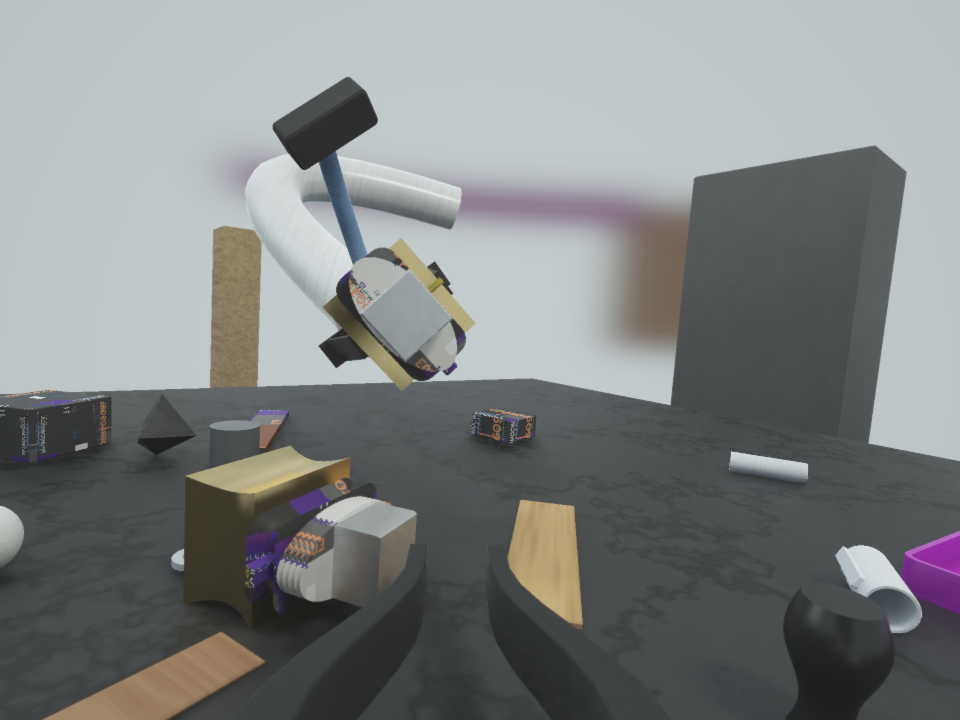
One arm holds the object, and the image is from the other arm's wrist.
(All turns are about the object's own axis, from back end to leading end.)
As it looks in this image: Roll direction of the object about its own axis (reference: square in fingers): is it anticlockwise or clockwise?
anticlockwise
